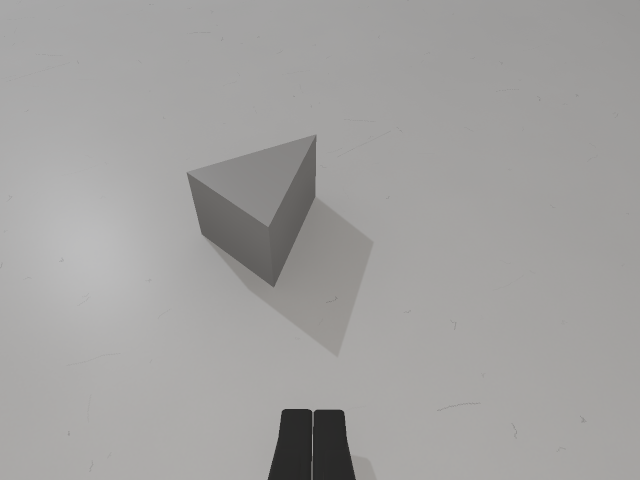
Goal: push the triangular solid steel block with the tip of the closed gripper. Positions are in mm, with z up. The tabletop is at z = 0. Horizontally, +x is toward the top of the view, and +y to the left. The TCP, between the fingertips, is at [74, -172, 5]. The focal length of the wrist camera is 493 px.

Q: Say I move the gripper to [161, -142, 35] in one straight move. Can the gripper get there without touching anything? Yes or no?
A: No

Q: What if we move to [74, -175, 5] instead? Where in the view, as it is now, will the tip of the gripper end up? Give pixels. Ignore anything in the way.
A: [325, 426]

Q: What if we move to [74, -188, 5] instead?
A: [380, 426]
